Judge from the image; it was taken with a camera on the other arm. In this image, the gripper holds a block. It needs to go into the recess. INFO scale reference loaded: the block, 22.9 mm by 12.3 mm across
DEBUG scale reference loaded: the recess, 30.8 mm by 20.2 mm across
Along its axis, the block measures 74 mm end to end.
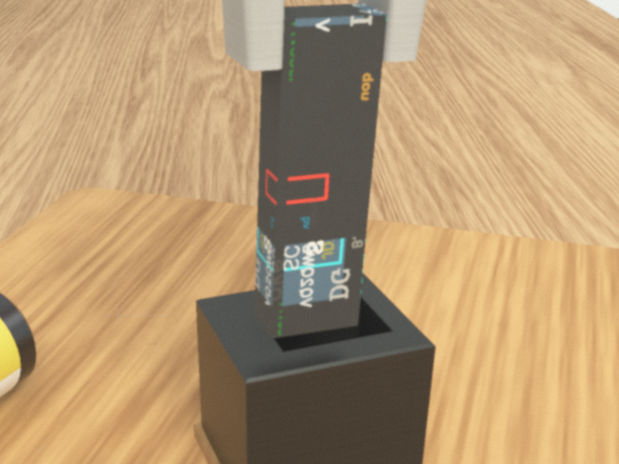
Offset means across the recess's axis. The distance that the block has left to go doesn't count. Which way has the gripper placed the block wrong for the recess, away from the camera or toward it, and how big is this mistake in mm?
Toward the camera, 12.9 mm.
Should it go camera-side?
No.
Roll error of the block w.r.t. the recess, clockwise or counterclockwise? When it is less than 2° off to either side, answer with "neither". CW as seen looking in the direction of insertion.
neither
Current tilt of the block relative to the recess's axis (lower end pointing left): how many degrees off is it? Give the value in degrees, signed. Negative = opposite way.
2
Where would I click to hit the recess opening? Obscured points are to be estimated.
(324, 323)
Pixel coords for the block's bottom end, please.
(305, 320)
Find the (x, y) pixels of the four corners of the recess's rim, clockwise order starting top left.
(257, 315), (361, 296), (393, 331), (283, 352)
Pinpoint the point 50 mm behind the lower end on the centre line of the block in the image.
(317, 123)
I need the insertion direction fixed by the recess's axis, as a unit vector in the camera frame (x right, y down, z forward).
[0.01, 0.85, 0.53]
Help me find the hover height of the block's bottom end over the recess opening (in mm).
8.0 mm
